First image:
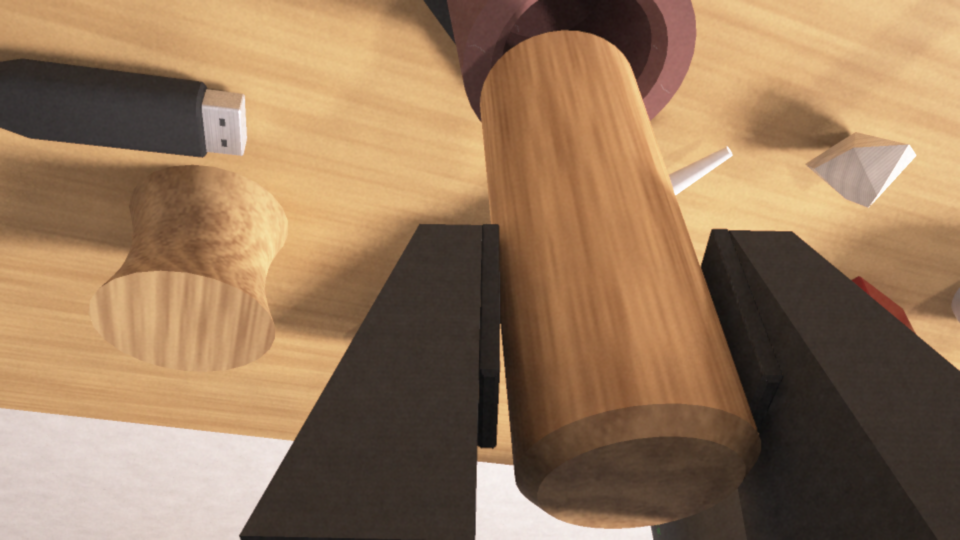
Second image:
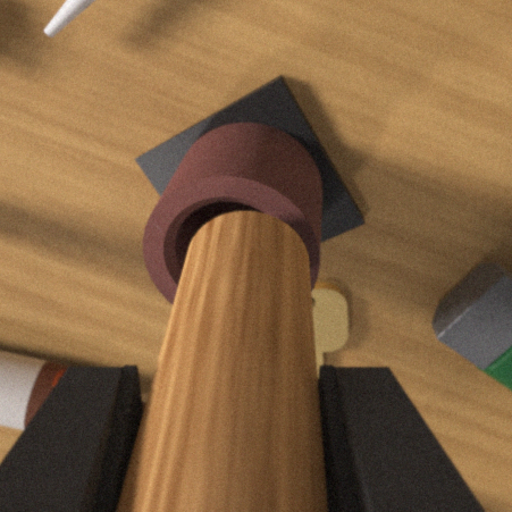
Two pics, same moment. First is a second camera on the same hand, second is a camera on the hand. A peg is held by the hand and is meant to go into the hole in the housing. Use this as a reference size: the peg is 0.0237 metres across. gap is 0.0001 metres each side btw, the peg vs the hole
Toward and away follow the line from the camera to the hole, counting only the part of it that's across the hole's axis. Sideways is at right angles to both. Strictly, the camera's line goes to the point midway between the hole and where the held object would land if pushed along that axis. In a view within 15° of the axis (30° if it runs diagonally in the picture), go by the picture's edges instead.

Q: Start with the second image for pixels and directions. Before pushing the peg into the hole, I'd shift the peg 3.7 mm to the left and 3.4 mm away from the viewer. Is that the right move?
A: Not yet. Tilt the peg's tail end 4° to the left, pivoting on its tip. Then make that move, and slide it straight in.
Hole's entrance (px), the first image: (579, 62)
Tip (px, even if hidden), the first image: (555, 93)
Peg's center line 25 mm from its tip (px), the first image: (579, 204)
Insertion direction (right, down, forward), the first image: [-0.13, -0.74, 0.66]
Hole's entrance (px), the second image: (229, 257)
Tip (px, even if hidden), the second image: (248, 259)
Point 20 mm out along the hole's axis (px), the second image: (211, 319)
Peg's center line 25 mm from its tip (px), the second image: (239, 346)
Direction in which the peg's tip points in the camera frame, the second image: [0.07, -0.41, 0.91]
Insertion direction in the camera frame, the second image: [0.15, -0.41, 0.90]
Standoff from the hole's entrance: 4.0 mm
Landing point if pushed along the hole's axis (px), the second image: (250, 248)
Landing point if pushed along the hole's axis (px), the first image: (550, 78)
